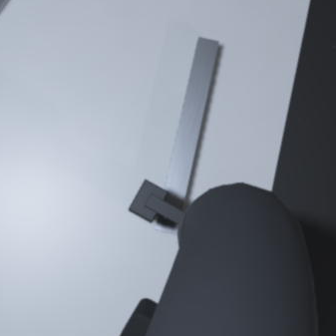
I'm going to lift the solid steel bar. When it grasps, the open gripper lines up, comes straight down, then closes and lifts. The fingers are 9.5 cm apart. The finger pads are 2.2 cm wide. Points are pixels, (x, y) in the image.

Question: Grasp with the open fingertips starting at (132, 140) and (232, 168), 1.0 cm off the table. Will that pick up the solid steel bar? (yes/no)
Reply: yes
